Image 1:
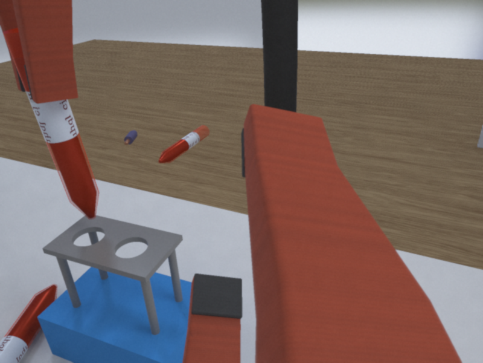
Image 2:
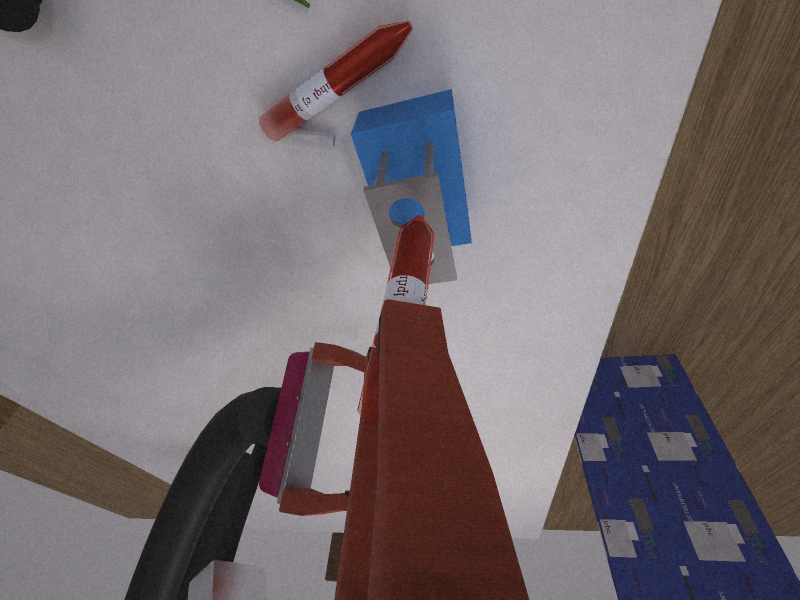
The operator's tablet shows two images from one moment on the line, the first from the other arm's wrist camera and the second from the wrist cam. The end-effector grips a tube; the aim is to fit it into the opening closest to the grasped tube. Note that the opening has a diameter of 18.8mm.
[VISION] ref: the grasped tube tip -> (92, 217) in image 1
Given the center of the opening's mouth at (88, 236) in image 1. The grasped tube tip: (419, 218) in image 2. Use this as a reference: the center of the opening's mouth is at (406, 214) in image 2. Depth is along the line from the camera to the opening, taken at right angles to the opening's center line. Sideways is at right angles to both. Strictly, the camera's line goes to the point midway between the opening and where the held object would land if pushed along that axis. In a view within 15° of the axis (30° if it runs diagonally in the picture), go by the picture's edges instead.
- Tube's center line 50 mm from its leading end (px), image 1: (64, 141)
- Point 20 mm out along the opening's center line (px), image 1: (80, 207)
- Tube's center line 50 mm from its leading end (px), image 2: (407, 285)
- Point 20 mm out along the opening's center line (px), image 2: (404, 237)
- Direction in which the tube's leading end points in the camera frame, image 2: [0.13, -0.70, 0.70]
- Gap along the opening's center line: 8.3 mm
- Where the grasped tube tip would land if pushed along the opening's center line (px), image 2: (419, 209)
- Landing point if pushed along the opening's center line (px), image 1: (95, 228)

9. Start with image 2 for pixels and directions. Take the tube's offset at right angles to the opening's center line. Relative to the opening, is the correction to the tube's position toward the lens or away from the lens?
Away from the lens

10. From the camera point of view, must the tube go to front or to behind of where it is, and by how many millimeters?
To behind, 3.2 mm

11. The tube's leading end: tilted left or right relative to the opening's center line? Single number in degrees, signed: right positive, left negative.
4

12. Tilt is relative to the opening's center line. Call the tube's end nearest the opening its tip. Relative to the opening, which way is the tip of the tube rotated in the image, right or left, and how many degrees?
Right, 4 degrees

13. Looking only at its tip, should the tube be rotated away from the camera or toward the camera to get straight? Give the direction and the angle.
Toward the camera, 2°

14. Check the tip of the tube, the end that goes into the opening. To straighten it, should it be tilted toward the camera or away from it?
Toward the camera

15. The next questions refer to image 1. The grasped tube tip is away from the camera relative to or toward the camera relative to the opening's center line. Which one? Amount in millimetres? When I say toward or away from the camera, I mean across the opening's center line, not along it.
Away, 5.7 mm
